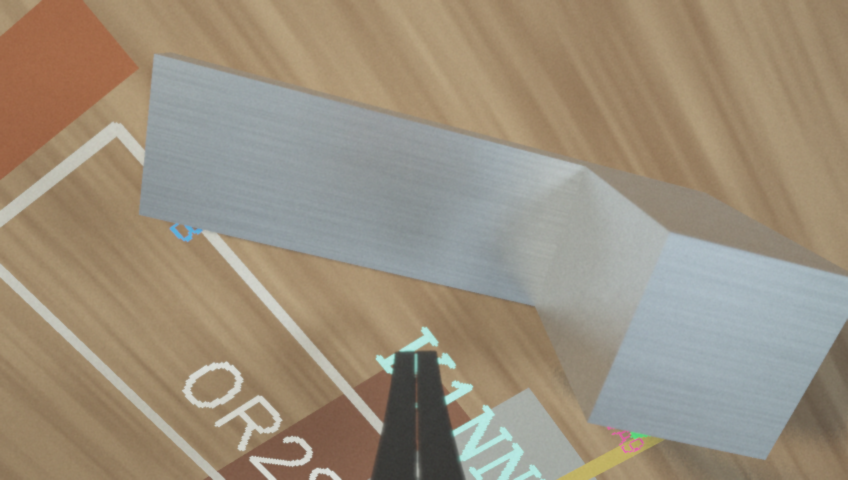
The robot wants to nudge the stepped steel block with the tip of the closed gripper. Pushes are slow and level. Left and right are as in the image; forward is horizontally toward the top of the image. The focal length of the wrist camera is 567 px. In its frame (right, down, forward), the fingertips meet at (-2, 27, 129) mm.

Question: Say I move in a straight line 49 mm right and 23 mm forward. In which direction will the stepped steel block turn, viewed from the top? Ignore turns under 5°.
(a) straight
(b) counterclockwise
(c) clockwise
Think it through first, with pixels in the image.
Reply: The push goes from (415, 360) to (643, 264).
In the image, it goes mostly right.
The center of mass is at (556, 253). Projected to the push's height, it's at (582, 292).
The push's line passes through the center of mass.
Pushing right, through the center of mass, slides it with almost no turn.
Answer: a

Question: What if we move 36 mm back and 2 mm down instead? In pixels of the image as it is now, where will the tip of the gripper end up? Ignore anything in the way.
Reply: (416, 478)

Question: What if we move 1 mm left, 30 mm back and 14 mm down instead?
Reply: (413, 429)
